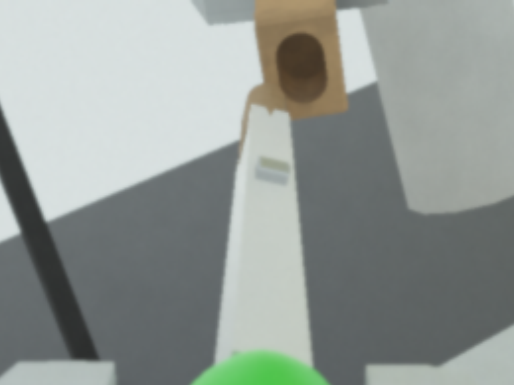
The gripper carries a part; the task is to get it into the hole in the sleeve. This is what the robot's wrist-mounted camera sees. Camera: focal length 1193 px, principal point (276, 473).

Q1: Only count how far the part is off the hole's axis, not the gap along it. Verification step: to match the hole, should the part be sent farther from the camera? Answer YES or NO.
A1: NO
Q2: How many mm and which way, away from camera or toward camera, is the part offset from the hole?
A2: 3 mm away from the camera.
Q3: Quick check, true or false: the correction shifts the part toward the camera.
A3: True
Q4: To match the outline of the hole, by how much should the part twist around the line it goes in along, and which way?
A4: Anticlockwise, 23°.
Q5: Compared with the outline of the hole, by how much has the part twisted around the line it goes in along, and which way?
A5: Clockwise, 23°.
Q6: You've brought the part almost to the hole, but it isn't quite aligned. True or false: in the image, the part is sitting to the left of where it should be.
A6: True
